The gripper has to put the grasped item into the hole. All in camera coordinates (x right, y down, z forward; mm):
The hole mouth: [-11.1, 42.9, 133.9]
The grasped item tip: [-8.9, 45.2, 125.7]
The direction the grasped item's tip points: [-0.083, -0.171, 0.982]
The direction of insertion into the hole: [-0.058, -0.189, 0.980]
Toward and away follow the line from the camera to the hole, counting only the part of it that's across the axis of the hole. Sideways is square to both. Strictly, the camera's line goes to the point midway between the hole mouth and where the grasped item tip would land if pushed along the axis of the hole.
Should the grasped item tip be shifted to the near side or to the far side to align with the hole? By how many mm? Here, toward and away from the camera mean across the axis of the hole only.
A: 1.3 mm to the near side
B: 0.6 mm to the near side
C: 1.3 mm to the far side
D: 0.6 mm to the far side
B
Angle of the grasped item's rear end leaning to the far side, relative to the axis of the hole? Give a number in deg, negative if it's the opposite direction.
-1
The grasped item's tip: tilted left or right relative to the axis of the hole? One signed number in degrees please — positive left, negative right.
1
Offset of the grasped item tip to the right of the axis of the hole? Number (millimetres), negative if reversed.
1.8
